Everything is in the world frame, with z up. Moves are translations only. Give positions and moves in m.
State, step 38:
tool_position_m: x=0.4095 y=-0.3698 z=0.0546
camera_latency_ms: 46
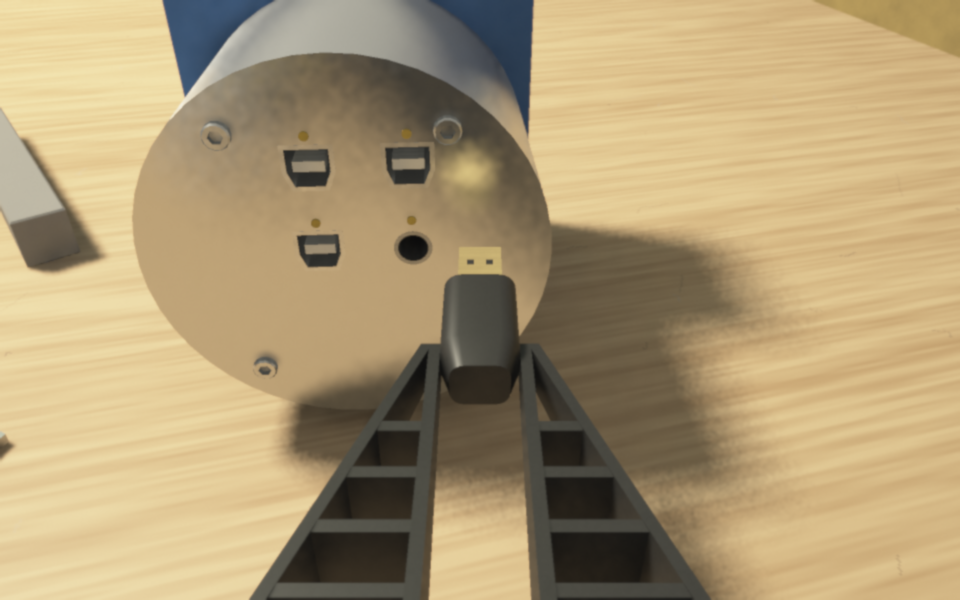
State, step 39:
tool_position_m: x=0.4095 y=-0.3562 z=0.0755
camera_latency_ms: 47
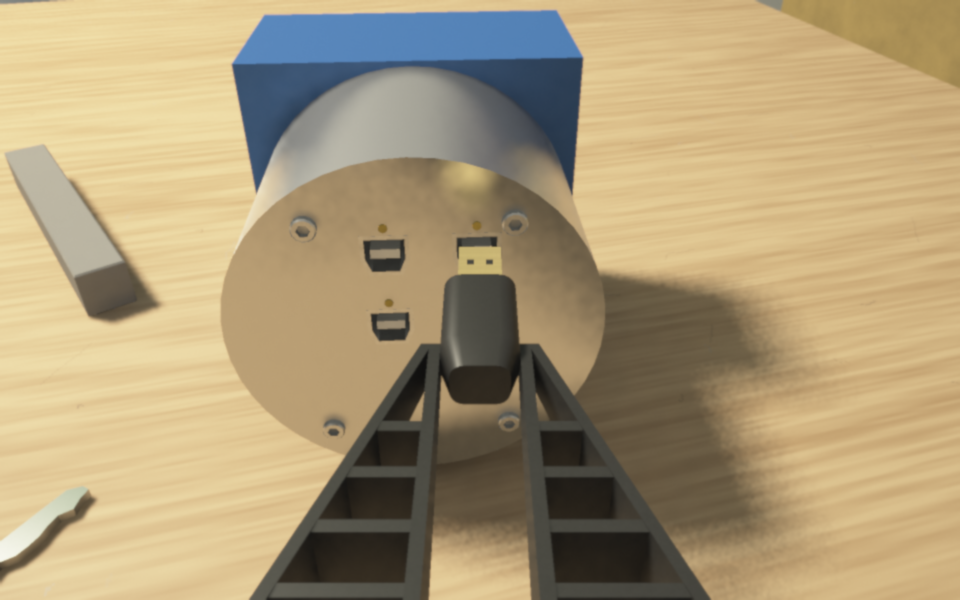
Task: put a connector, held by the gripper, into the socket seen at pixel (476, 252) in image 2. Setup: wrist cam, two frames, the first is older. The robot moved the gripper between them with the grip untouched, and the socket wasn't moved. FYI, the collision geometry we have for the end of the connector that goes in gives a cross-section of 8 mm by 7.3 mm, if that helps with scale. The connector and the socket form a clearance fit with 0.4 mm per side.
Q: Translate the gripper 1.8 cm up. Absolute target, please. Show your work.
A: Now at x=0.4095 y=-0.3562 z=0.0755
Move by x=0.0000 y=0.0000 z=0.0180
x: 0.4095 + 0.0000 = 0.4095
y: -0.3562 + 0.0000 = -0.3562
z: 0.0755 + 0.0180 = 0.0935
Answer: x=0.4095 y=-0.3562 z=0.0935
